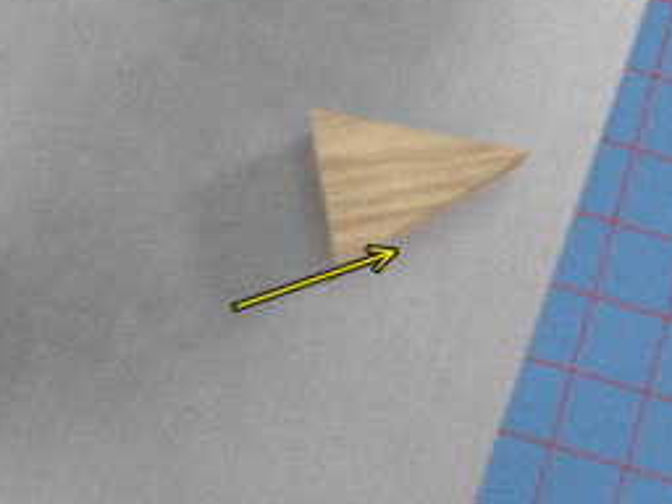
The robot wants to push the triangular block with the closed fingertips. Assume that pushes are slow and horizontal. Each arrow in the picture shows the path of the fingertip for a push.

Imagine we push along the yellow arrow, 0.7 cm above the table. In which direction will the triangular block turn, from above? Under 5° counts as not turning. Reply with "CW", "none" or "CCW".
CCW
